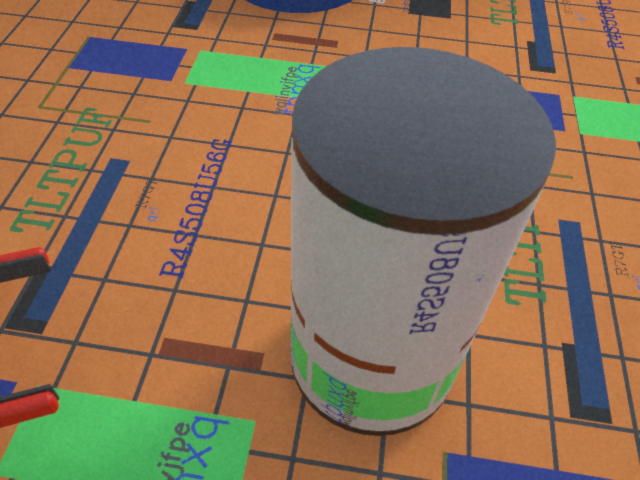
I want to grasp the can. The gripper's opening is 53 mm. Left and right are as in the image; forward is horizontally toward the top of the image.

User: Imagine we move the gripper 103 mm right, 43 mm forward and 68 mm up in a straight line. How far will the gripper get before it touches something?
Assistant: About 95 mm
